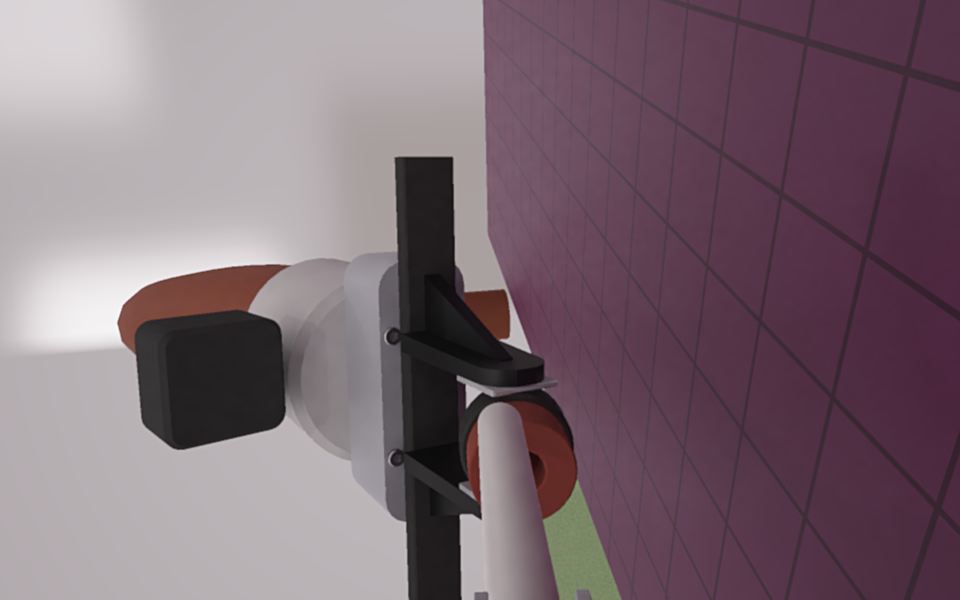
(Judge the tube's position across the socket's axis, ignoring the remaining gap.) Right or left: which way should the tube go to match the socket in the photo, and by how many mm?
Right, 2.2 mm

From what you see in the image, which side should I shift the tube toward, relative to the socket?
The right

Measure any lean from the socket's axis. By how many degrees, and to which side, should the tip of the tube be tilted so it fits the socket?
2° to the left

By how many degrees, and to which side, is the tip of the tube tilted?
2° to the right

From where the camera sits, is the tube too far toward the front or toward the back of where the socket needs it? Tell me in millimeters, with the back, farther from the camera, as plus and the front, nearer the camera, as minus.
-12.6 mm

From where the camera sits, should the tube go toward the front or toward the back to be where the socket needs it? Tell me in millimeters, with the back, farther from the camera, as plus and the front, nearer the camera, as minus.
+12.6 mm
